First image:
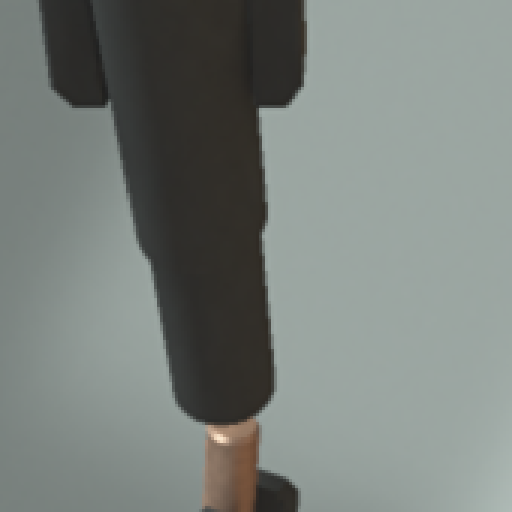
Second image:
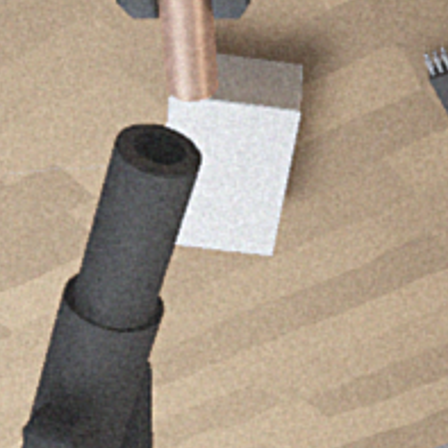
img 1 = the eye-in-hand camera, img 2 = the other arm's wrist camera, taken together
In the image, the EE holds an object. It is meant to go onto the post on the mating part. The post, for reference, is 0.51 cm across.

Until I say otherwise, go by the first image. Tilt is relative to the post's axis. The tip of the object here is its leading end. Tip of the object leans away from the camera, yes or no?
Yes

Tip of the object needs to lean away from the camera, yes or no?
No

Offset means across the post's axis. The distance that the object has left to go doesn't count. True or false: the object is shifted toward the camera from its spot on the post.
True

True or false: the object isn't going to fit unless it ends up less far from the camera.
False

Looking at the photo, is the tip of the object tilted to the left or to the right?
To the right.

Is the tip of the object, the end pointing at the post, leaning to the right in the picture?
Yes

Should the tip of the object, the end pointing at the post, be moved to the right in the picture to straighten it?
No

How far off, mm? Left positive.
1.1 mm

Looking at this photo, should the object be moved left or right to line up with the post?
It should be moved right.

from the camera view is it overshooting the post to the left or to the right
to the left
